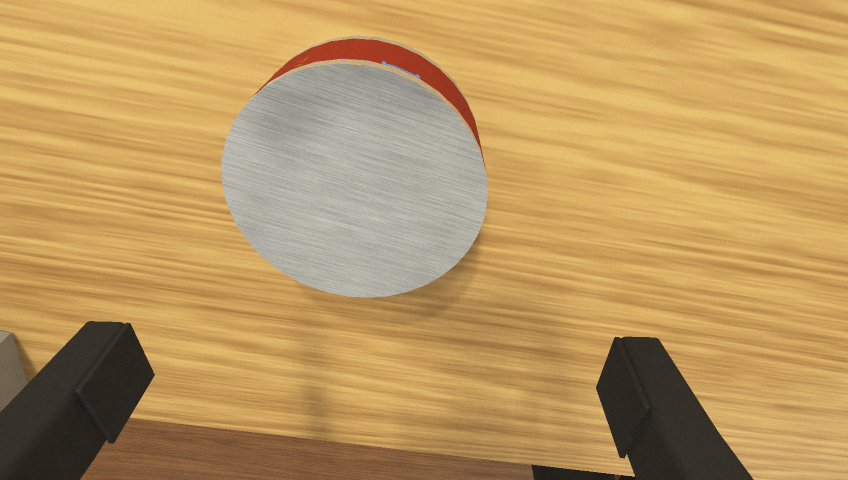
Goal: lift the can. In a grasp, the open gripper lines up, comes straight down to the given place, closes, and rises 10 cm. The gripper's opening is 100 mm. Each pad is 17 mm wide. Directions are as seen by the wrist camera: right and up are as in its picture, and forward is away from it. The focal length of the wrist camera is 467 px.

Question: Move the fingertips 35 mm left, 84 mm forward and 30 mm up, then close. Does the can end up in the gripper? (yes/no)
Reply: no
